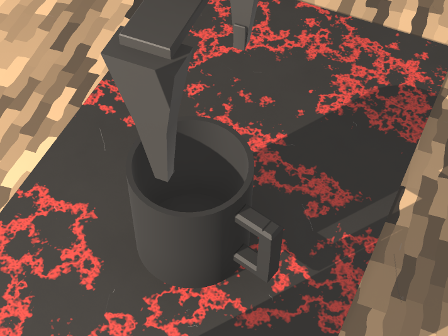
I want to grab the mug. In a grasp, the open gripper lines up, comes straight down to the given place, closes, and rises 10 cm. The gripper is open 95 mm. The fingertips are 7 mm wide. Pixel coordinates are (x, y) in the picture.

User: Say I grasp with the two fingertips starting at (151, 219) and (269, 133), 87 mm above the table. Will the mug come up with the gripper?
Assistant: No
